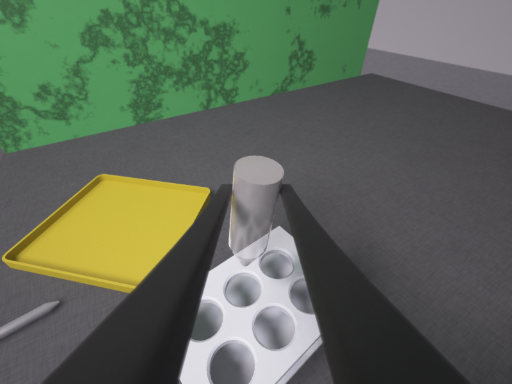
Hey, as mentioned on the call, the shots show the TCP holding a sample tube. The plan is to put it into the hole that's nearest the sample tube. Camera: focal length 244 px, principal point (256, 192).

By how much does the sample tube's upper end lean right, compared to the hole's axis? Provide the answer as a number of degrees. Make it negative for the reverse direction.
7

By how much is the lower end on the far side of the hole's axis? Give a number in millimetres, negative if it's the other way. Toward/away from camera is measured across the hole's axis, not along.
-0.2

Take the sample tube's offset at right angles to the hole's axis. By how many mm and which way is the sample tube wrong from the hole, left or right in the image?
2.3 mm right

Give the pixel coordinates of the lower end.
(245, 262)

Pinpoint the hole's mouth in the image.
(243, 287)

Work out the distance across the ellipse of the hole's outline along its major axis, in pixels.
36 px

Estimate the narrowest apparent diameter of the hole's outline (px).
34 px

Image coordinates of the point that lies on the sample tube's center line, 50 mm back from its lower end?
(252, 211)

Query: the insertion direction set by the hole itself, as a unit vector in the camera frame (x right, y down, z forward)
[0.00, 0.77, 0.64]

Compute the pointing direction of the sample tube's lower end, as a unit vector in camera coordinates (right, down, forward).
[-0.12, 0.76, 0.63]

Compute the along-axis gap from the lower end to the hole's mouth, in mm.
33.6 mm

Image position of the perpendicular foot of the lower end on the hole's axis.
(241, 262)

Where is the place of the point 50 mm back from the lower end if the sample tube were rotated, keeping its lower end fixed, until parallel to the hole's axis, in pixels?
(242, 211)

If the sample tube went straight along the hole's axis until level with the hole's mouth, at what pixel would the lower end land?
(246, 287)

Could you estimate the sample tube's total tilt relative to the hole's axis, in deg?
7°
